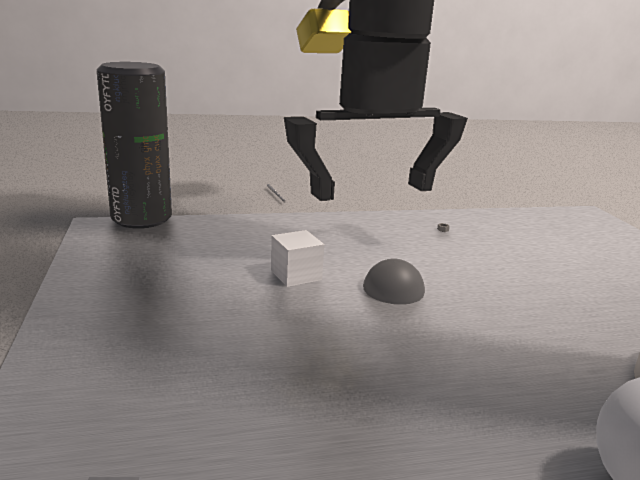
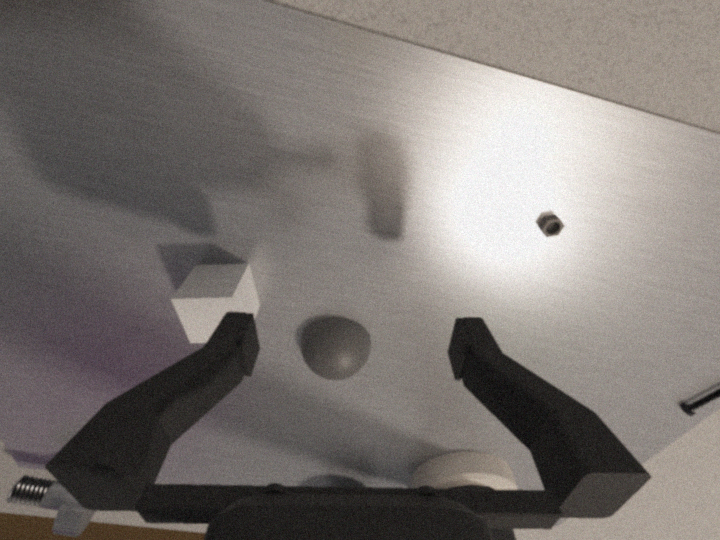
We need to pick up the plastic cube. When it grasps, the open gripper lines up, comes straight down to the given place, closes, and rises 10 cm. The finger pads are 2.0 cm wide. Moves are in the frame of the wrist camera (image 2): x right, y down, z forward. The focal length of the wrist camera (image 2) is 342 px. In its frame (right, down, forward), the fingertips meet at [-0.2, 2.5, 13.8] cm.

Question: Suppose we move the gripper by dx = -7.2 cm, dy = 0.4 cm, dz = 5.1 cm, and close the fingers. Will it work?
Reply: Yes.

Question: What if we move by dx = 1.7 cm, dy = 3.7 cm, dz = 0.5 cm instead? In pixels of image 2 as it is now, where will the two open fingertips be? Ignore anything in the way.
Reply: [302, 417] and [489, 420]
